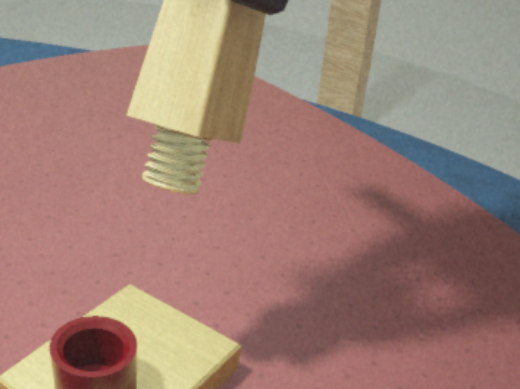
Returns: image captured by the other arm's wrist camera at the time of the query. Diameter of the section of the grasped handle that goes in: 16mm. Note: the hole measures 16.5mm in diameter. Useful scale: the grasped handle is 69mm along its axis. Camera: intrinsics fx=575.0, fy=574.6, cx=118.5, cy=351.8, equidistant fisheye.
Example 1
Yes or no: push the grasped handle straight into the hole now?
No. Tilt the grasped handle's back end 13° to the left and 17° nearer to the camera, pivoting on its tip. Move the grasped handle 20.2 mm to the left and 26.2 mm nearer to the camera. Then push it straight in.
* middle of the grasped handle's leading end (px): (170, 186)
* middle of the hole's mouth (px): (93, 344)
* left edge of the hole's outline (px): (62, 344)
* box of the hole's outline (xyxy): [62, 324, 124, 367]
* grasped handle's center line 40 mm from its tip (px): (207, 40)
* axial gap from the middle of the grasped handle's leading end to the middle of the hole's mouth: 33.1 mm
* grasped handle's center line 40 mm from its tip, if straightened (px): (175, 39)
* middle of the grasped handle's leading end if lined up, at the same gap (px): (87, 239)
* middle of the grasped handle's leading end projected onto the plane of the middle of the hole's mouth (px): (165, 284)
